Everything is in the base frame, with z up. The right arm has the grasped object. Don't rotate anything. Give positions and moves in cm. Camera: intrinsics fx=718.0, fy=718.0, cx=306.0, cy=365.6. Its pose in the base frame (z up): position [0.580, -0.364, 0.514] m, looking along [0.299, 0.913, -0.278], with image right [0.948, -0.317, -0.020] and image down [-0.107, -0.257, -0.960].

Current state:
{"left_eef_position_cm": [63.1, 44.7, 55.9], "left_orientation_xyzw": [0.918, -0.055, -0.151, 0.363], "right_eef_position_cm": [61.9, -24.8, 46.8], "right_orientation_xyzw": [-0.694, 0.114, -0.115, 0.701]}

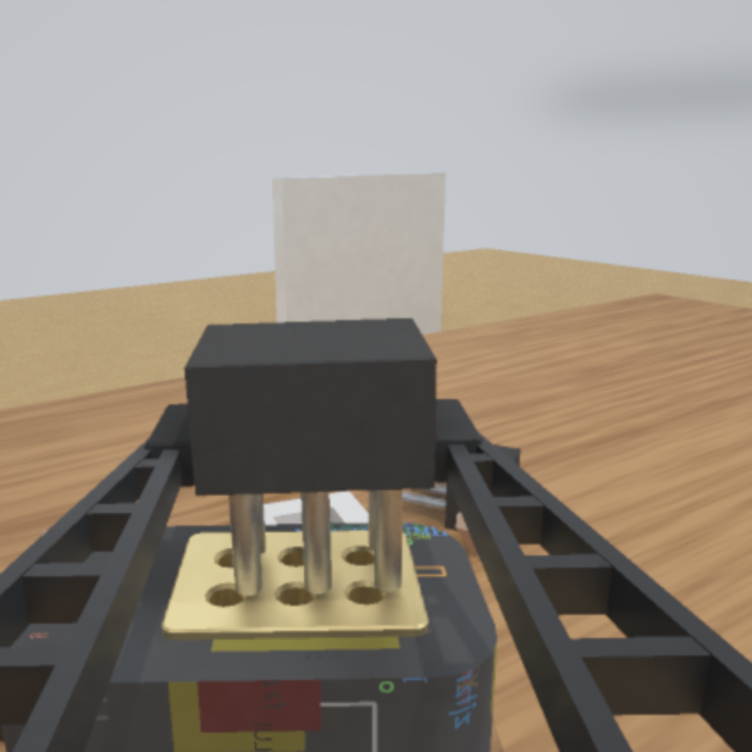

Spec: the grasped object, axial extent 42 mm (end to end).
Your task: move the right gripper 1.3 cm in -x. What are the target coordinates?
[60.6, -24.8, 46.8]

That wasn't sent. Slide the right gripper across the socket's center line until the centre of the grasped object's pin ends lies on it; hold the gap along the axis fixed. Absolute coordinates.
[61.5, -24.7, 46.8]
